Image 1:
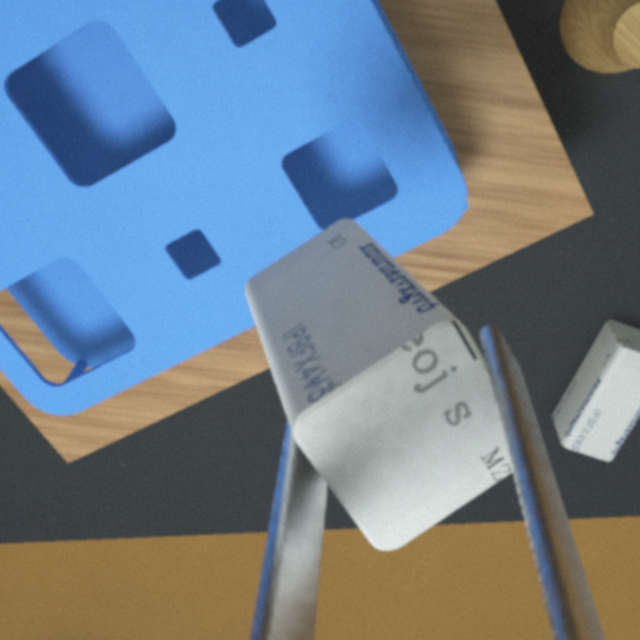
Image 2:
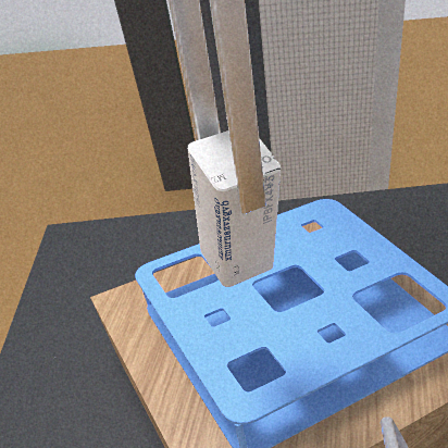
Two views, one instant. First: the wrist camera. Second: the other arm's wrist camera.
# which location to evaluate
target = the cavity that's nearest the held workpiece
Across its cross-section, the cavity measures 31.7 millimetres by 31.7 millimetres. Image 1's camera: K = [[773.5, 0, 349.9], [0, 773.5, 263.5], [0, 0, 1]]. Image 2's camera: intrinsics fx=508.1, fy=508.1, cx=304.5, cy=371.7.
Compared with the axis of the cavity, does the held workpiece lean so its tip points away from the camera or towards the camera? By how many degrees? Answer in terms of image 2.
Away, 16 deg
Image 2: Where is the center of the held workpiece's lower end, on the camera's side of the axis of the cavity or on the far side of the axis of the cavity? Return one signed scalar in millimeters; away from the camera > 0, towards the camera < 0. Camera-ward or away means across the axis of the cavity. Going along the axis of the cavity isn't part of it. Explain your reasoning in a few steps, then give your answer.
Image 2: tip at [237, 258], cavity at [256, 368]
Image 1: tip at [328, 299], cavity at [339, 177]
Let g be the gap along the axis, d the offset away from image 2's camera, and s the offset to the right in image 2
s ≈ -0.3 mm
In image 2 it looks 60.0 mm out along the axis: 0.67 g + 0.74 d = 60.0
In image 1 it looks 1.2 mm across the axis (right is positive): -0.96 d - 0.27 s = 1.2
Solving: g = 90.8 mm, d = -1.2 mm
So: -1.2
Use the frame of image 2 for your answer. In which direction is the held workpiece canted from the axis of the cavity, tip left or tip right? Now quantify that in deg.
Left, 5 deg
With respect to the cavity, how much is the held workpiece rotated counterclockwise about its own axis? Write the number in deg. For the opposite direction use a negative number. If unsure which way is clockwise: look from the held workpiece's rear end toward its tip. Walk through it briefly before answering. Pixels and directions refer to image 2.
Across its tip, its midline runs from [212, 268] to [260, 248]
Matched to the cavity, that would run from [212, 268] to [260, 248]
So it's rolled about 0°
So: 0
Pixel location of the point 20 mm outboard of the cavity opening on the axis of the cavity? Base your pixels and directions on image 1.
[337, 197]
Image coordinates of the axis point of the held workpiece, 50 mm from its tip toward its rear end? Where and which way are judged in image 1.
[387, 393]
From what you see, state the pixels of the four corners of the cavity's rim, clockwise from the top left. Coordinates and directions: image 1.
[276, 159], [358, 115], [402, 194], [323, 235]
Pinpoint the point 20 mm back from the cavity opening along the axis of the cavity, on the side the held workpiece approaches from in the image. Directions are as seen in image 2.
[252, 347]
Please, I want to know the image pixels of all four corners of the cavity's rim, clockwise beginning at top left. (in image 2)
[224, 363], [265, 344], [288, 373], [246, 393]
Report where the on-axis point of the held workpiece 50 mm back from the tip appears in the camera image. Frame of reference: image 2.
[235, 187]
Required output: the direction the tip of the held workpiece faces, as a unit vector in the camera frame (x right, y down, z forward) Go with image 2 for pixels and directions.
[-0.10, 0.44, 0.89]
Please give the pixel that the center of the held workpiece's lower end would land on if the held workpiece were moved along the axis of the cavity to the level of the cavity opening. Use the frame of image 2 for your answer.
[255, 369]
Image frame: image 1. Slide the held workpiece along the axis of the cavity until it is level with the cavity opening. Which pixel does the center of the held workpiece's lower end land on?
[343, 177]
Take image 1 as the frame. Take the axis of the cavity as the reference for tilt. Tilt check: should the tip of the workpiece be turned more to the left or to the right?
right
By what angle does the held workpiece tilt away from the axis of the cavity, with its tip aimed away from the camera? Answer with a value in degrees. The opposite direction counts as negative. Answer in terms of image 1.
+10
